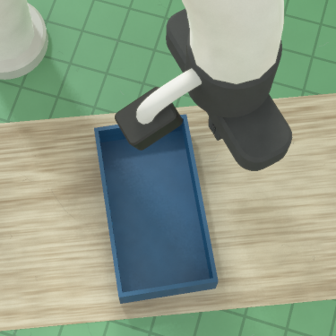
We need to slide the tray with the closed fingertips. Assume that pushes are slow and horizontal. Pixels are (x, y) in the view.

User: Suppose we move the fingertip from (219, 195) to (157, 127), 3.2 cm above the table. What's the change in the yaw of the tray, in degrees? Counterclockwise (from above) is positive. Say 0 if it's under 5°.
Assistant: 17
